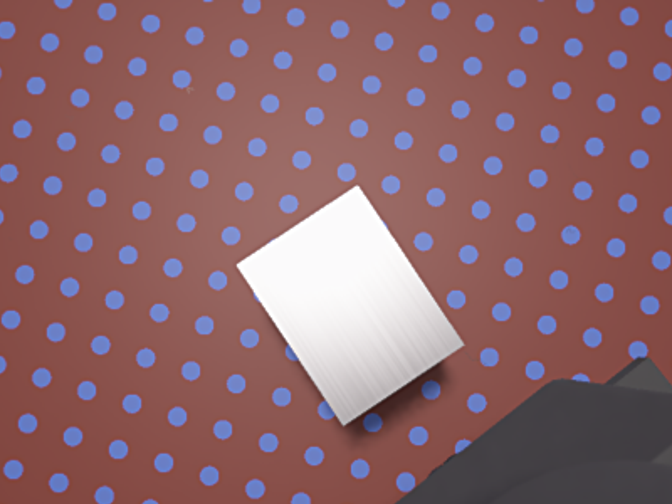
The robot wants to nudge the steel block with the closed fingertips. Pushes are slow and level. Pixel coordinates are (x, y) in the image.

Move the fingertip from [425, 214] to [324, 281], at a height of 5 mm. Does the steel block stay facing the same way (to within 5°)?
No

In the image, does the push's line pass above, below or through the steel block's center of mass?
Above it

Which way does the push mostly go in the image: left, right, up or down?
left
